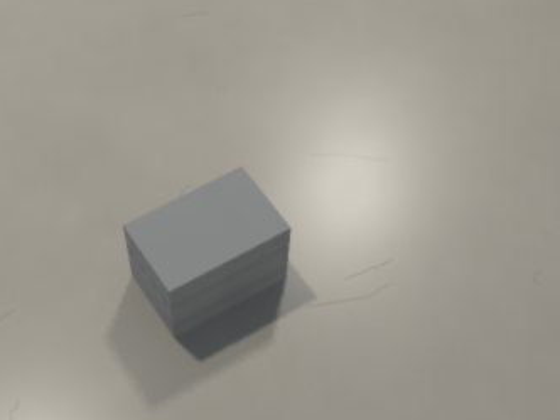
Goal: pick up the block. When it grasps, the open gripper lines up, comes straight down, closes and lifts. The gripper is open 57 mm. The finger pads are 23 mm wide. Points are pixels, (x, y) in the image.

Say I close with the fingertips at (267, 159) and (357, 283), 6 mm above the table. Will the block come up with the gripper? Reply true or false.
false
